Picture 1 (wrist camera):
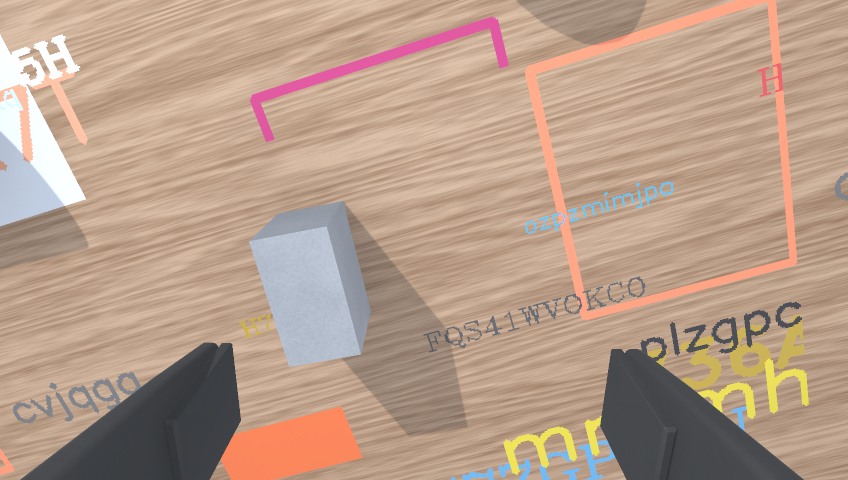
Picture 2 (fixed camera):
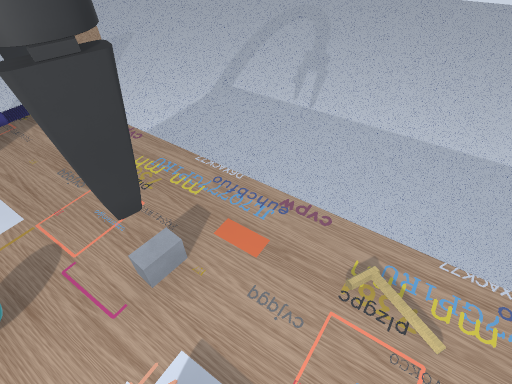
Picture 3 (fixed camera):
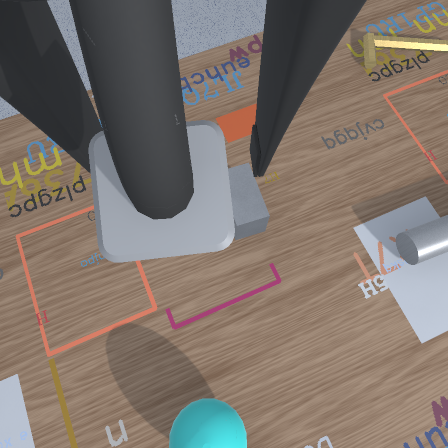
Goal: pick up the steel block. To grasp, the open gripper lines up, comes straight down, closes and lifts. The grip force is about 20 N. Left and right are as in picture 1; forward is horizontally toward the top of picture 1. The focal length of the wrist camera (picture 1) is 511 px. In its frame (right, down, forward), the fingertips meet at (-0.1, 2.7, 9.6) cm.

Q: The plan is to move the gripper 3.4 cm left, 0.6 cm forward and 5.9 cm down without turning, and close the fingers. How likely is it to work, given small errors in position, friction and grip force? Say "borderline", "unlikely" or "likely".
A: likely

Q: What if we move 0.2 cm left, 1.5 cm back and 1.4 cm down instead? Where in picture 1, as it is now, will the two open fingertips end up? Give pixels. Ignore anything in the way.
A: (259, 402) and (569, 407)

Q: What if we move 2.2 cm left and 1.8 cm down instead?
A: (165, 334) and (476, 339)
